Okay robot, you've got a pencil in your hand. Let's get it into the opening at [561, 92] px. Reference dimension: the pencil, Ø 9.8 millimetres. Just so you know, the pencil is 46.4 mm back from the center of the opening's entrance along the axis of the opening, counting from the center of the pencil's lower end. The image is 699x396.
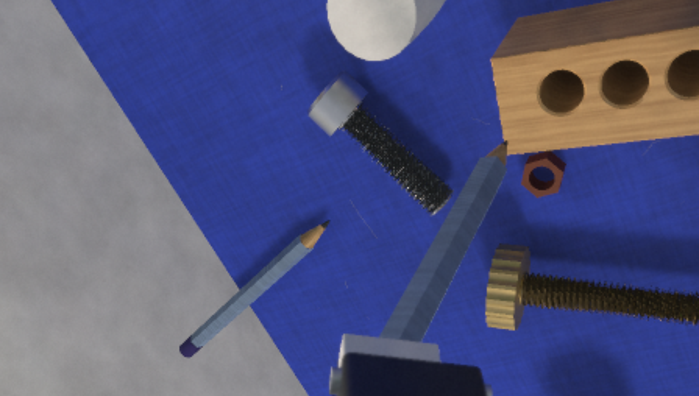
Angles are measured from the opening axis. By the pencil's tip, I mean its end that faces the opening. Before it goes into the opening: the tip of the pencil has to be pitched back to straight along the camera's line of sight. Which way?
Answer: Away from the lens
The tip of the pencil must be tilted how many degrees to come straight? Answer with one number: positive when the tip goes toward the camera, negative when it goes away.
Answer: -2°
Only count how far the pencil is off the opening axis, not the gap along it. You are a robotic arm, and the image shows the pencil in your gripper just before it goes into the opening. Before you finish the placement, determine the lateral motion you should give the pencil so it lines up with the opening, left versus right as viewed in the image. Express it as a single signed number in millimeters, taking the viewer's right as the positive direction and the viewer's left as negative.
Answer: +9.3 mm
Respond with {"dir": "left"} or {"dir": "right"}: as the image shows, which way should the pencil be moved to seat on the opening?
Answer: {"dir": "right"}
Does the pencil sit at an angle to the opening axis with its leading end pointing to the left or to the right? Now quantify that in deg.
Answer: 1° right
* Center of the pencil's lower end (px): (506, 141)
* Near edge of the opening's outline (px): (571, 72)
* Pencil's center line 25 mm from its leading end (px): (485, 180)
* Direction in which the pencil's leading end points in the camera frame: [0.37, -0.63, 0.69]
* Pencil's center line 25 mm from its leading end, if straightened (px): (487, 177)
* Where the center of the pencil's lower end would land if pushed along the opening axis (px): (534, 86)
